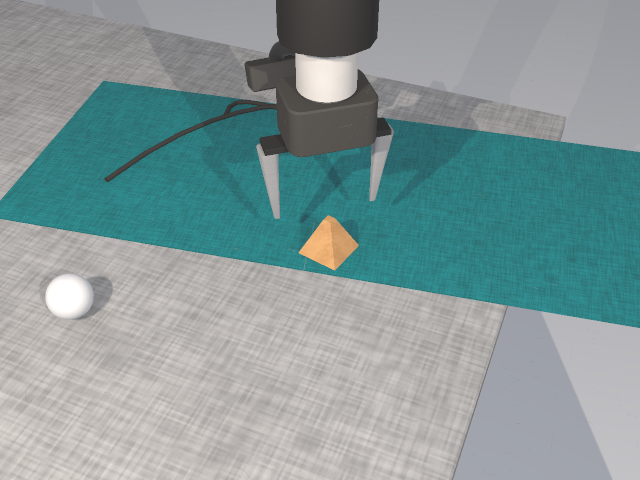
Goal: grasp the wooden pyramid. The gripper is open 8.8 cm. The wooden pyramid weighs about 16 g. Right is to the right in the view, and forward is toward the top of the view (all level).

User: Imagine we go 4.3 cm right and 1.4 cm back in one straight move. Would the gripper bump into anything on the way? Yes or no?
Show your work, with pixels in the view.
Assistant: Path of the gripper's tip: [325, 208] to [372, 218]
Height above the table: 3.8 cm to 3.8 cm
Nothing is in the way.
Answer: No
